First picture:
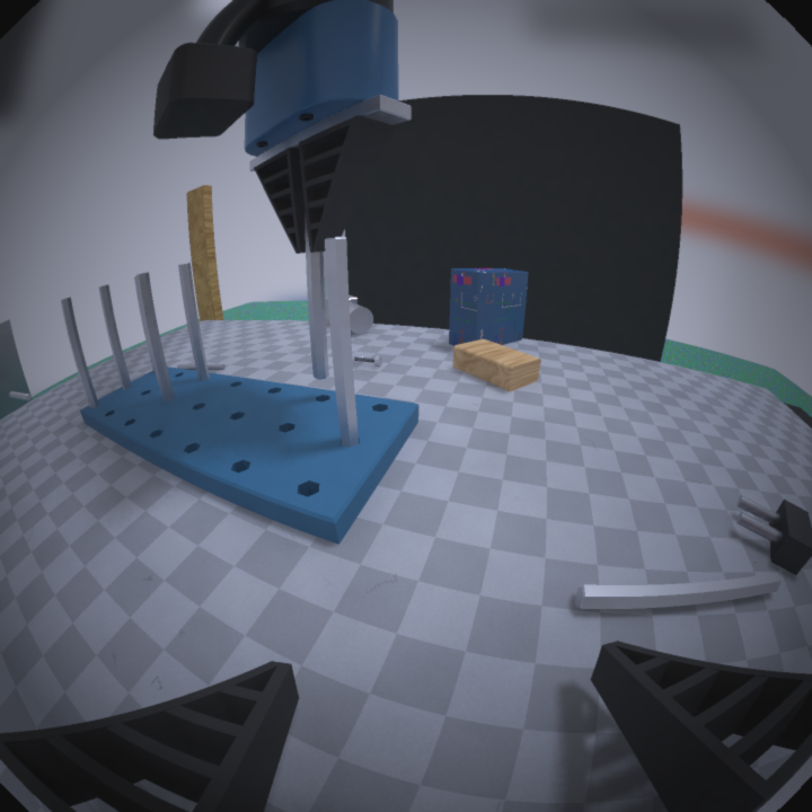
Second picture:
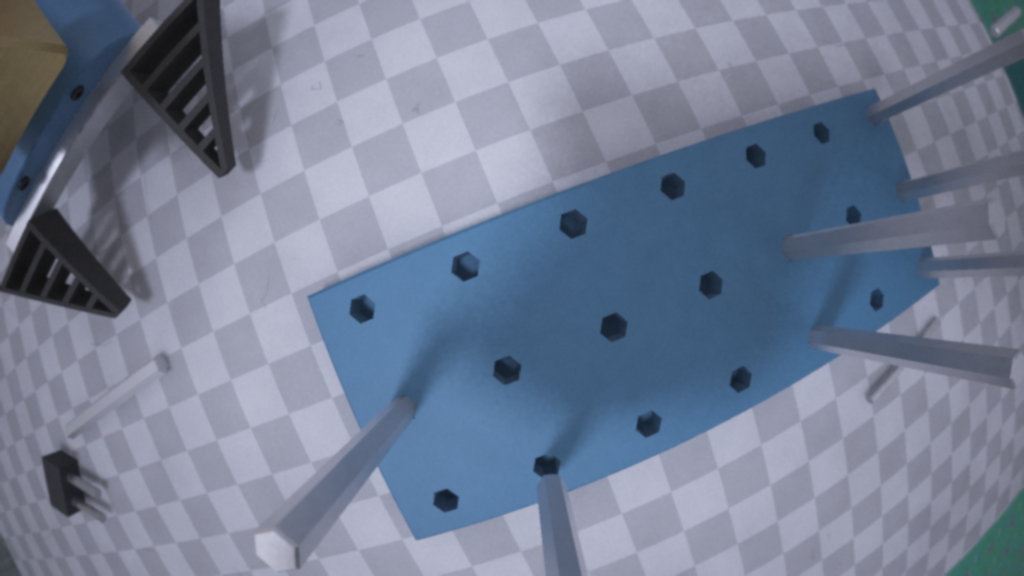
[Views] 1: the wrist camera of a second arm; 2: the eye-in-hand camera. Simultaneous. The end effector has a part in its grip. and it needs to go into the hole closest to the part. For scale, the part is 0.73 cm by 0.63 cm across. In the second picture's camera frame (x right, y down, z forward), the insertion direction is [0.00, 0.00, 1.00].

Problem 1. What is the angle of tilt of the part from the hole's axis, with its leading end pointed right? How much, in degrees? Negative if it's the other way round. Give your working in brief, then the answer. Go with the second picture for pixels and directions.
Leading end at (551,485)
30 mm back along its center line: (563,554)
If it were straight, that would be at (564,551)
The difference has a component of 1.6 px left
At about 5.48 px/mm, that's 1.6 / 5.48 = 0.3 mm
Its back end leans asin(0.3 / 30) = 1° that way, so its leading end points right
=> 1
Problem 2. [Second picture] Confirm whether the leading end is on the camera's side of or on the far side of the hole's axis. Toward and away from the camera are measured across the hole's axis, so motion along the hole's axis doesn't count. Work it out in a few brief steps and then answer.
The second picture: leading end at (551,485), hole at (546,466)
The first picture: leading end at (321,377), hole at (322,398)
Let g be the gap along the axis, d the offset away from the second picture's camera, and s the offset to the right in the second picture
s ≈ 0.1 mm
In the second picture it looks 4.9 mm out along the axis: 0.39 g + 0.92 d = 4.9
In the first picture it looks 9.6 mm out along the axis: 0.91 g + 0.3 d + 0.3 s = 9.6
Solving: g = 10.2 mm, d = 1.0 mm
=> Far side
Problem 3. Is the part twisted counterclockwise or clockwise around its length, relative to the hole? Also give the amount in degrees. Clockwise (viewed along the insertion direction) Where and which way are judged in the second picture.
22° clockwise
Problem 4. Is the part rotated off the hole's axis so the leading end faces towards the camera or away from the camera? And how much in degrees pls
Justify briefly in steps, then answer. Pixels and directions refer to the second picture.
Leading end at (551,485)
30 mm back along its center line: (563,554)
If it were straight, that would be at (564,551)
The difference has a component of 3.5 px away from the camera
At about 4.27 px/mm, that's 3.5 / 4.27 = 0.8 mm
Its back end leans asin(0.8 / 30) = 2° that way, so its leading end points towards the camera
=> 2° towards
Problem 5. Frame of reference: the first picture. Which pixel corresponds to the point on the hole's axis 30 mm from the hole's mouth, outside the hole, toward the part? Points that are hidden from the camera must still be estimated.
(315,335)
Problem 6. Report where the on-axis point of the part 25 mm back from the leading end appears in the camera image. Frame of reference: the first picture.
(317,323)
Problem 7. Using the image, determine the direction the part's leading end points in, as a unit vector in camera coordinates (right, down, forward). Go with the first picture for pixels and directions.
[-0.01, 0.89, 0.45]
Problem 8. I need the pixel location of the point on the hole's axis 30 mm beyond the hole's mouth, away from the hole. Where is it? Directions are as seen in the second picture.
(557,520)
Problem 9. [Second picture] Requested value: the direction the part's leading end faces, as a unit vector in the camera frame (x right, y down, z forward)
[0.00, -0.03, 1.00]
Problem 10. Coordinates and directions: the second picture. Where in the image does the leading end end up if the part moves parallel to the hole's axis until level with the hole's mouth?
(547,469)
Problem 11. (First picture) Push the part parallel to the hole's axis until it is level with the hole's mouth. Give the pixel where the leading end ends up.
(323,397)
